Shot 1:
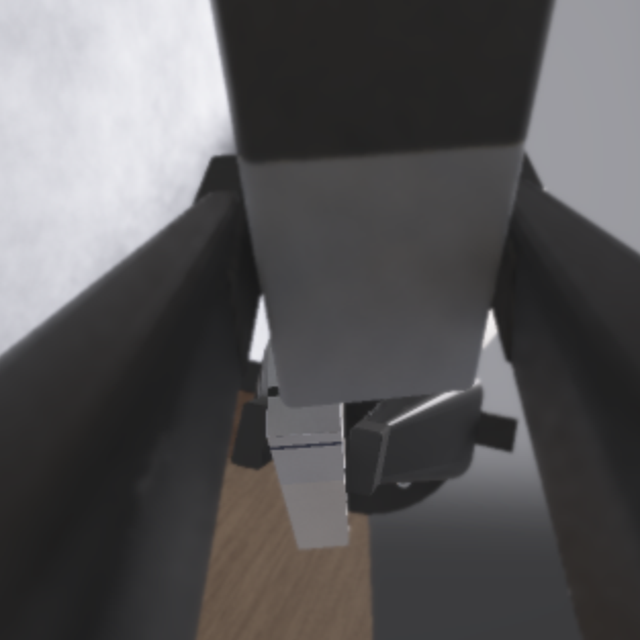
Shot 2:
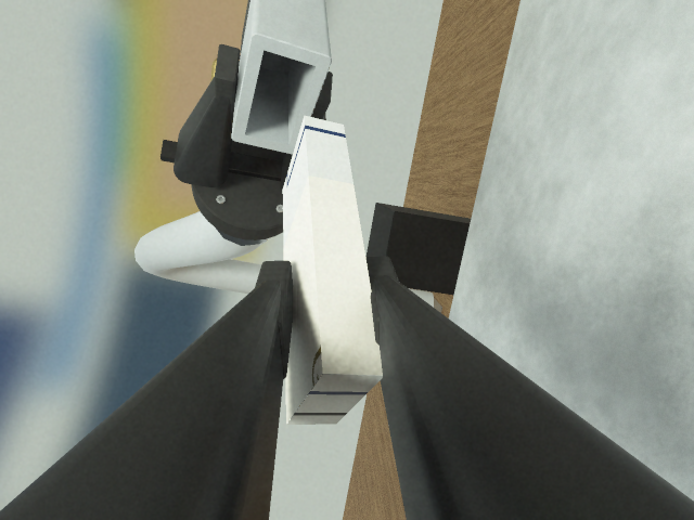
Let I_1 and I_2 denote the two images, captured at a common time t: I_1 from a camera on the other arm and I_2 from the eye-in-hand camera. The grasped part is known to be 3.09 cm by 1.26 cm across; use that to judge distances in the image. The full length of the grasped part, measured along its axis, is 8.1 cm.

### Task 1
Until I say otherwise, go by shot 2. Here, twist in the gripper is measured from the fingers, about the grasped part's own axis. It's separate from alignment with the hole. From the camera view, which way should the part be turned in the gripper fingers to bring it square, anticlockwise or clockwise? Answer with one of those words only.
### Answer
anticlockwise

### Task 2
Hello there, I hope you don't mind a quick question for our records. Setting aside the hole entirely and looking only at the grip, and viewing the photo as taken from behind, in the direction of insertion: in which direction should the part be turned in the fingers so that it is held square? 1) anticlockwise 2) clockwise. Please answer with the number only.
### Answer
1

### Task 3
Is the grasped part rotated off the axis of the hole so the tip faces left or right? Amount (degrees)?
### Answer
left, 1 degree

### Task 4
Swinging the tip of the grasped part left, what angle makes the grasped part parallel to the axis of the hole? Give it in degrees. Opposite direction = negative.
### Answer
-1

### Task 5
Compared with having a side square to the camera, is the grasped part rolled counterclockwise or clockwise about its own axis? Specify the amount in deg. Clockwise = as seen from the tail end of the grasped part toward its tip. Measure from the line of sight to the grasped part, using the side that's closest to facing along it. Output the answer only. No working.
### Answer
clockwise, 19 degrees

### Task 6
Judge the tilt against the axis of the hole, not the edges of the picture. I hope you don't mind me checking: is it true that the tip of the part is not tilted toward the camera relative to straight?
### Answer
Yes

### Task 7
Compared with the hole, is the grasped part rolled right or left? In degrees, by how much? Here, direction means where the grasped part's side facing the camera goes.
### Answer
left, 2 degrees

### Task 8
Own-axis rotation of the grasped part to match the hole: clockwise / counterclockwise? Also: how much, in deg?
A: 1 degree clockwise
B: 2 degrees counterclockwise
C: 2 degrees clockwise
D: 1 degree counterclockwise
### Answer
C

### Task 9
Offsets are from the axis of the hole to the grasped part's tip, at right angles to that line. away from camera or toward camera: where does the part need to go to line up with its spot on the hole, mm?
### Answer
toward camera, 1.2 mm

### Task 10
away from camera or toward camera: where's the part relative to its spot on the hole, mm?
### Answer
away from camera, 1.2 mm
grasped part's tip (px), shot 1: [303, 349]
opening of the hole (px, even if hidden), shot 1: [364, 264]
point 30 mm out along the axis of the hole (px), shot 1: [365, 359]
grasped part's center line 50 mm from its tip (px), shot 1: [316, 443]
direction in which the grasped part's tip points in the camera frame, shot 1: [0.03, -0.63, -0.78]
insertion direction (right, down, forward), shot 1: [0.02, -0.68, -0.73]
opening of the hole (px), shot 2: [277, 103]
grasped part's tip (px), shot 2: [311, 159]
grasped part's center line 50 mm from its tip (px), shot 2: [321, 283]
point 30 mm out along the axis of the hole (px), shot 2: [276, 161]
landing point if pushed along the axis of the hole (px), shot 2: [308, 106]
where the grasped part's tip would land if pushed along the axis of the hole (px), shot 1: [292, 260]
